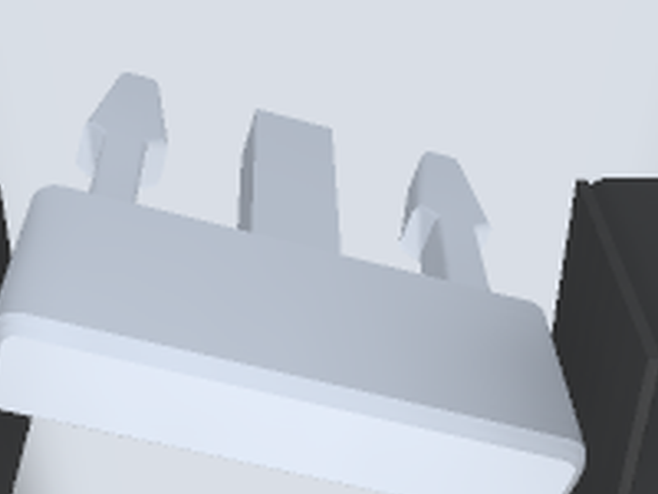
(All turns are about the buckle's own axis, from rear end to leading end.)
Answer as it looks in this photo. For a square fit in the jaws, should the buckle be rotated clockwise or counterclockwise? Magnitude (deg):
Counterclockwise, 17°
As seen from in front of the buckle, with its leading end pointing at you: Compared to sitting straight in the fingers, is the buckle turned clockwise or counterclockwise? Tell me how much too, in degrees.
Counterclockwise, 17°
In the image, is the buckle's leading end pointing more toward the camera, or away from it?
Away
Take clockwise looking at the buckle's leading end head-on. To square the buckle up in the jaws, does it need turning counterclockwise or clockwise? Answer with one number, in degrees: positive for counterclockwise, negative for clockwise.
-17
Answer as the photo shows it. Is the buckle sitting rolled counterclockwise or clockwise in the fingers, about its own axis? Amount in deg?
Clockwise, 17°
